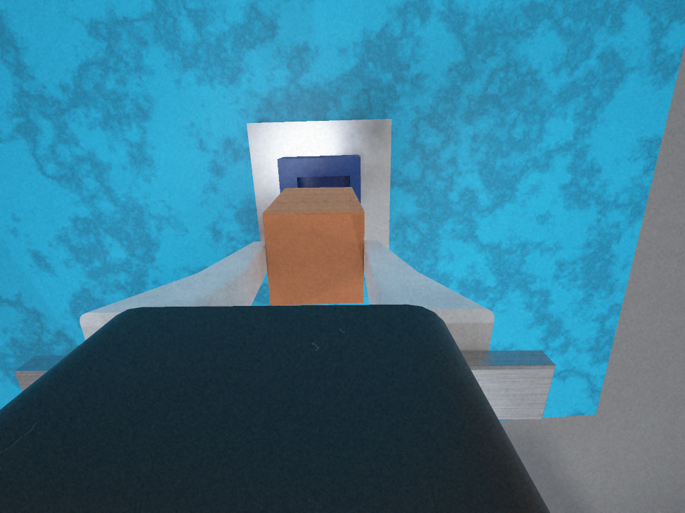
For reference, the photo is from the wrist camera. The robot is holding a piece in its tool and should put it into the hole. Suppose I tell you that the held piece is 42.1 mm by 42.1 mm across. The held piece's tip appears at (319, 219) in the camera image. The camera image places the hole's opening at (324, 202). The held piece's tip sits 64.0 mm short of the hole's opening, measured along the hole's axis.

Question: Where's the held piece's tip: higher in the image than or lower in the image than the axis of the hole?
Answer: Higher

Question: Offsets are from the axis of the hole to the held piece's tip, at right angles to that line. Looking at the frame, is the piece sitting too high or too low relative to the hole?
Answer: Too high

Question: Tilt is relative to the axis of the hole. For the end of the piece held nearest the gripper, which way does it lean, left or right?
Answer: right

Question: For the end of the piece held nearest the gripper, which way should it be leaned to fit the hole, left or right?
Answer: left

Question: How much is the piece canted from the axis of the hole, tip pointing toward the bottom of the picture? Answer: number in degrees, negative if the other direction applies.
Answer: +1
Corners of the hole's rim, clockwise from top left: (296, 177), (349, 175), (350, 227), (300, 228)
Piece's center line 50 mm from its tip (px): (317, 241)
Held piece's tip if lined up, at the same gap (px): (320, 221)
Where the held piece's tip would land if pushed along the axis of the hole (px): (323, 201)
